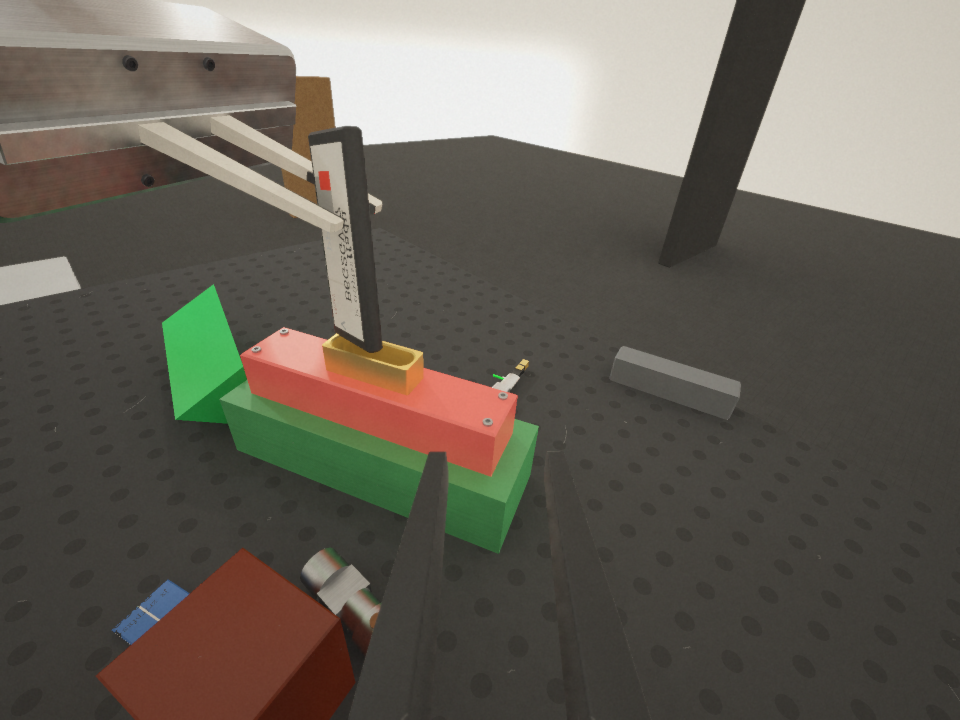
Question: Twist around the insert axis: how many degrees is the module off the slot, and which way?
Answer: 29°, clockwise

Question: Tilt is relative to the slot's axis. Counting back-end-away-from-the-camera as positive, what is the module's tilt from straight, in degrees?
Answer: 13 degrees

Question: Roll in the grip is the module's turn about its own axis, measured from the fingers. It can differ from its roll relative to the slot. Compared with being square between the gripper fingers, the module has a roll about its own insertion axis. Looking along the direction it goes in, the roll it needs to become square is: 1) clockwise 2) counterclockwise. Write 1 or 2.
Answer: 2

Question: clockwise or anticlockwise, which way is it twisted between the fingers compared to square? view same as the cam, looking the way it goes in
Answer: clockwise

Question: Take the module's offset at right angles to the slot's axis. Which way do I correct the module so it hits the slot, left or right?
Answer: right
